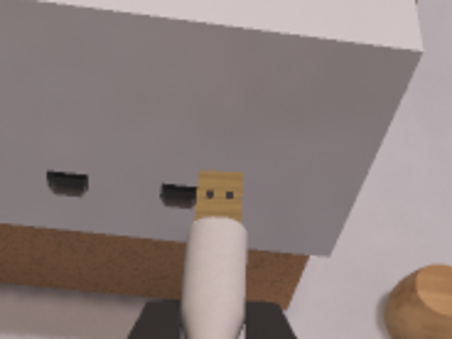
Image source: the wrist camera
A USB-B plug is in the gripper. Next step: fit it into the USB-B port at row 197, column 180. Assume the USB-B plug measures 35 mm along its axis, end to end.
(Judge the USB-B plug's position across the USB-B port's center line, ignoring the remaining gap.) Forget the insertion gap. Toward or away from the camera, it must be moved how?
Away from the camera
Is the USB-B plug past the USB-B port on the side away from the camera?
No
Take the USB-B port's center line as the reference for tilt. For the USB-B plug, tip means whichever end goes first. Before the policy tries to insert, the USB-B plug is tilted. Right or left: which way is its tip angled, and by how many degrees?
Right, 2 degrees
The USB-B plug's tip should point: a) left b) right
a
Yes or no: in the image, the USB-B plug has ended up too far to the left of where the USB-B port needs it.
No
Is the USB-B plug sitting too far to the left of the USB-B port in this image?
No
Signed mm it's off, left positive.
-7.7 mm
